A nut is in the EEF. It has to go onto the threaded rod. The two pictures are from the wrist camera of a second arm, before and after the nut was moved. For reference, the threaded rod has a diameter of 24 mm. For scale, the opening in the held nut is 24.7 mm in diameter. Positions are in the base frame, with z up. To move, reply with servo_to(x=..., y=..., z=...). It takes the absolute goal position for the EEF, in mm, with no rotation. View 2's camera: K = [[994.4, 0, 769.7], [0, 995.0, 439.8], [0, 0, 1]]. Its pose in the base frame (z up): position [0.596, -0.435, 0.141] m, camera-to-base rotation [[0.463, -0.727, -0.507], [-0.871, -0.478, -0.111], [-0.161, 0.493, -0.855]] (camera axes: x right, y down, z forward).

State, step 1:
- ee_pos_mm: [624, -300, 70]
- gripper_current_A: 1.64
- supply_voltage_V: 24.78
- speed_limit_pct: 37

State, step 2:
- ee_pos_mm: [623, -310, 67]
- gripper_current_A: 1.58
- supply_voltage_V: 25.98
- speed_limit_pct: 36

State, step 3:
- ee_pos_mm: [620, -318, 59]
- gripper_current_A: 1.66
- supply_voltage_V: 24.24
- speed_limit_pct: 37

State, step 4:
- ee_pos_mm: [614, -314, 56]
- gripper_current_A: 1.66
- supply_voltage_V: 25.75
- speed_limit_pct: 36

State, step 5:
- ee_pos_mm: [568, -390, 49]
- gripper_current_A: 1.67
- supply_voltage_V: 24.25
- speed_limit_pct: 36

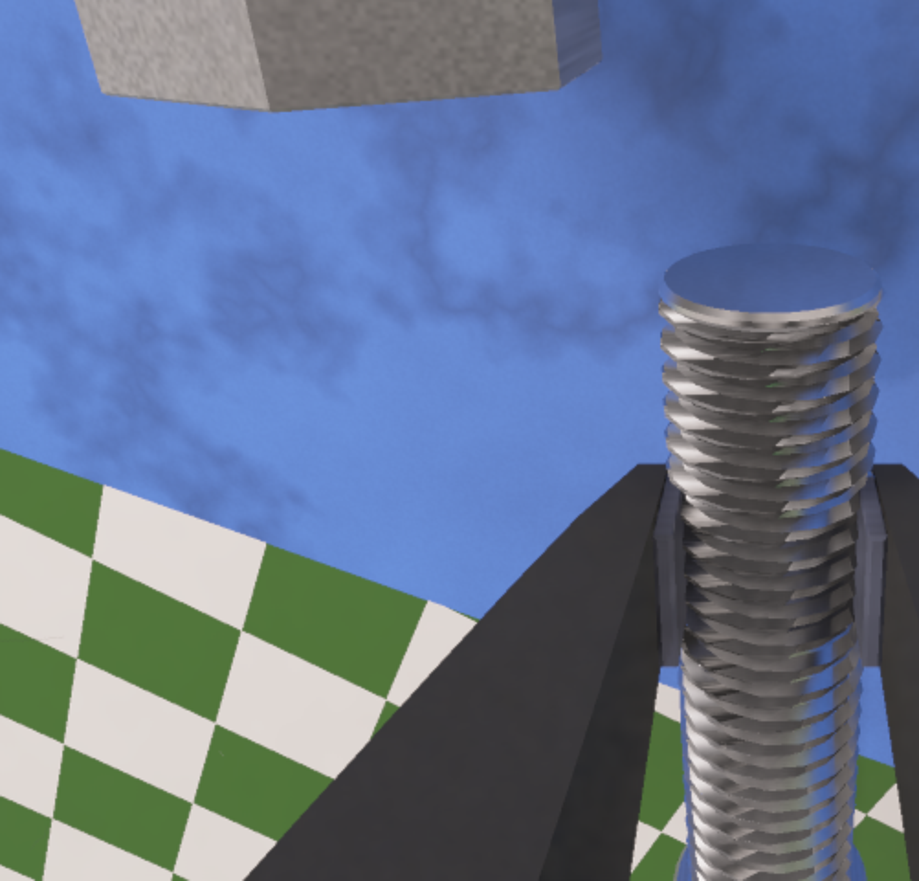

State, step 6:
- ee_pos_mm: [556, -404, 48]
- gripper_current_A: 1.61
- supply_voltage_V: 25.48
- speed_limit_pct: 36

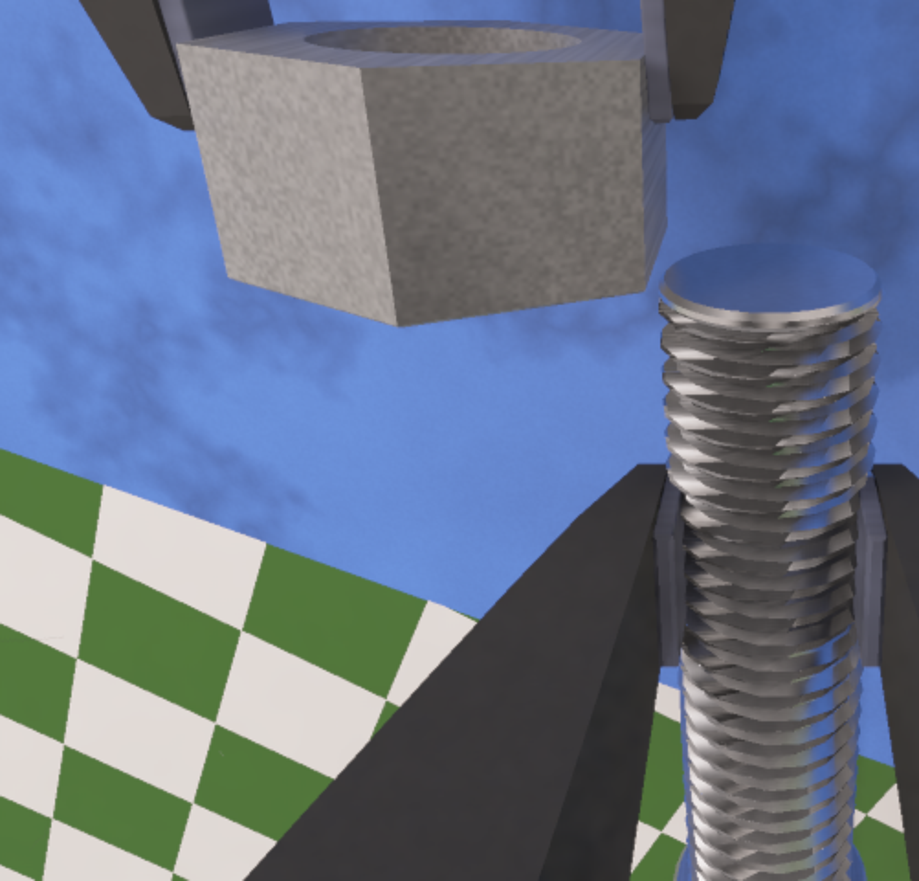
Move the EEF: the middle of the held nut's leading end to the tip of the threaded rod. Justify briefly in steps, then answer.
Now at [556, -404, 48]
Move by [12, -28, -4]
x: 556 + 12 = 568
y: -404 - 28 = -432
z: 48 - 4 = 44
Answer: servo_to(x=568, y=-432, z=44)
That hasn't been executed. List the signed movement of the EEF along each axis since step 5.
[-12, -14, -1]
